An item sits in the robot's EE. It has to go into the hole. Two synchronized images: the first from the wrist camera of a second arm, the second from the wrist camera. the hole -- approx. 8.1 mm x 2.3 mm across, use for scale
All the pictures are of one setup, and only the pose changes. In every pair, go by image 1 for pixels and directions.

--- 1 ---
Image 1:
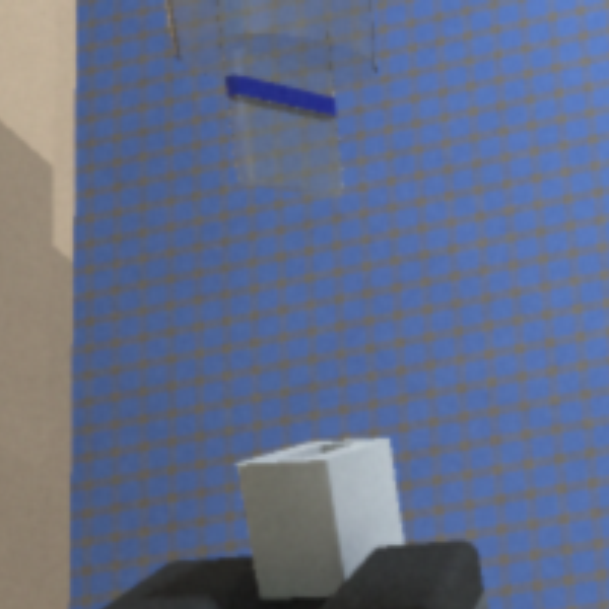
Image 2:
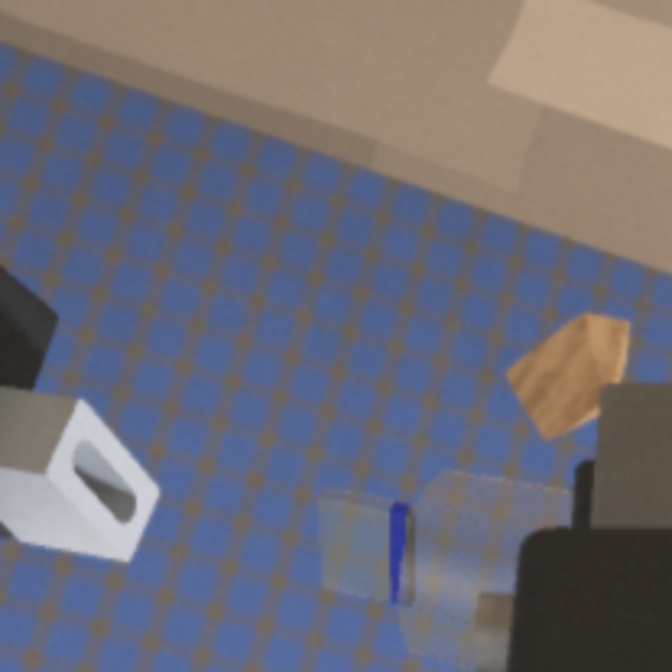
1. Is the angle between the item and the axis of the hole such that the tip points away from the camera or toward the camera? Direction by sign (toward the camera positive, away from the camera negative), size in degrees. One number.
+6.8
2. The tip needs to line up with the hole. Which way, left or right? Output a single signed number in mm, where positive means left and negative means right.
+0.9
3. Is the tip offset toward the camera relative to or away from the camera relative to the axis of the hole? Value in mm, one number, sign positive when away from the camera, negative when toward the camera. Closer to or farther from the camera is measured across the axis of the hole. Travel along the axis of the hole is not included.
+1.0
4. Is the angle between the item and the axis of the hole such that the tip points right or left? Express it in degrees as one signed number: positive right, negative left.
-2.7
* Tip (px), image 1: [292, 189]
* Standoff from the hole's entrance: 15.0 mm

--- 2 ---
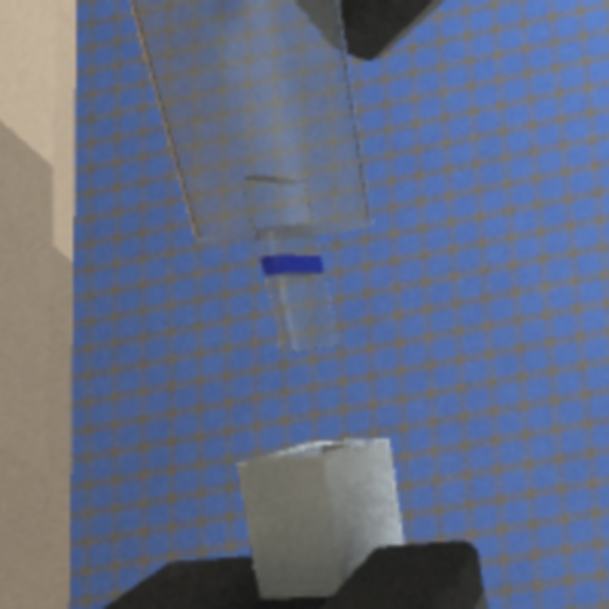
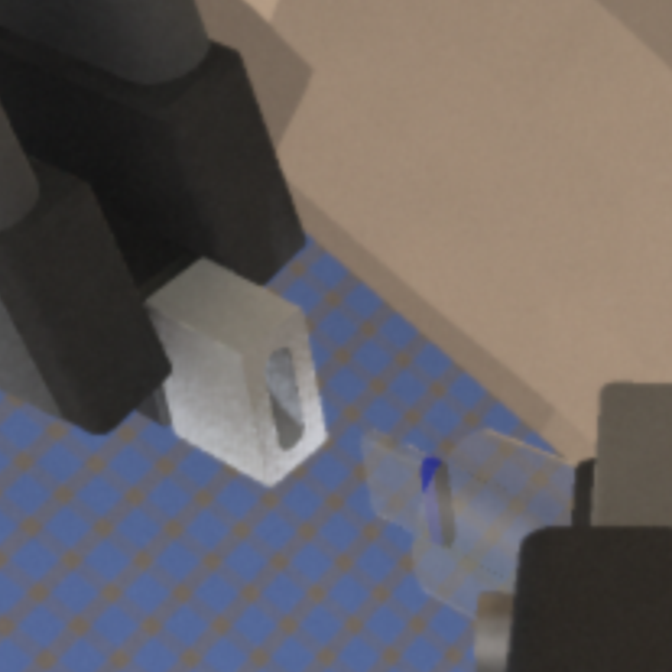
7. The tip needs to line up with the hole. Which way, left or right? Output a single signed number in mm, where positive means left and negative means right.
+0.6
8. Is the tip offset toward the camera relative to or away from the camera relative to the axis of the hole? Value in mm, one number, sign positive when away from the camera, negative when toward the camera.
+3.5
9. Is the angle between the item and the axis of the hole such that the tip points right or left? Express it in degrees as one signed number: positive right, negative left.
+3.3
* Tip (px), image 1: [311, 349]
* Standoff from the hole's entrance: 5.9 mm

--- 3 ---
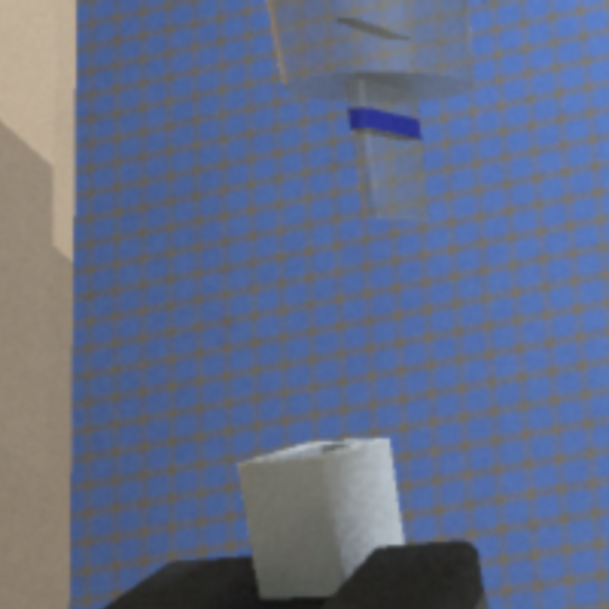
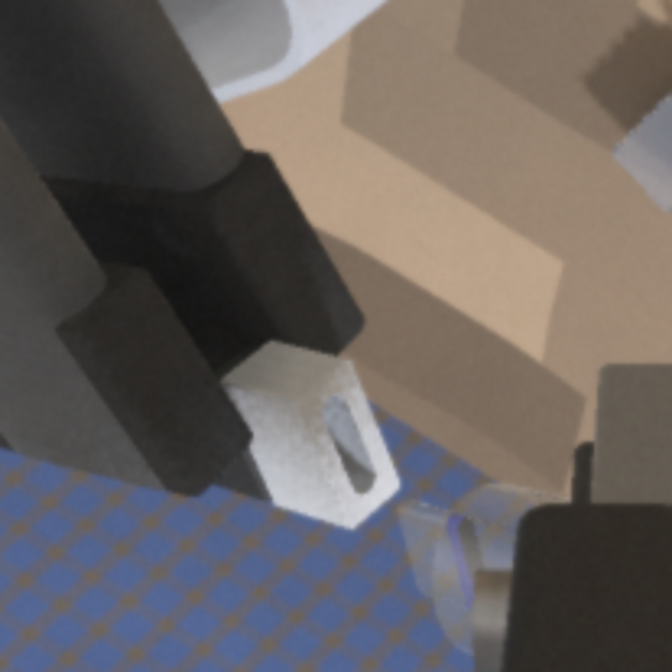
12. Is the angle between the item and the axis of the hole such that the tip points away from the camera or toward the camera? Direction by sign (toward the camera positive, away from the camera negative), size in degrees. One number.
0.0
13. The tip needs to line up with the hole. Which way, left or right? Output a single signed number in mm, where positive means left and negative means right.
+6.5
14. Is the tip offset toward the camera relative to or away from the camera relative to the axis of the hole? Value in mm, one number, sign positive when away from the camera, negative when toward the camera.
-2.3
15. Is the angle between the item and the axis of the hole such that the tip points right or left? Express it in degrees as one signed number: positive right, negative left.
0.0
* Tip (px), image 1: [398, 218]
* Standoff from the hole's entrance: 13.0 mm
